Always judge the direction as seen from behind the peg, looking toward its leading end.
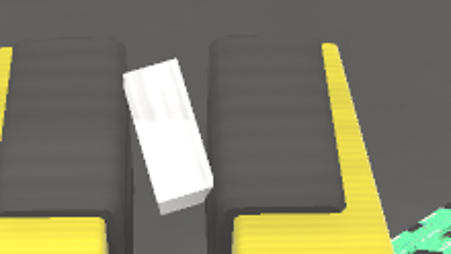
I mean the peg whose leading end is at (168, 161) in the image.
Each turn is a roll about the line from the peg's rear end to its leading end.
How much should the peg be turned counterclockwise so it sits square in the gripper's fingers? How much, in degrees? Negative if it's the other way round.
-16
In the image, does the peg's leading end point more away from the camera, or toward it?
Away
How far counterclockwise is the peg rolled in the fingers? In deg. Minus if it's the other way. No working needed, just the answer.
+16
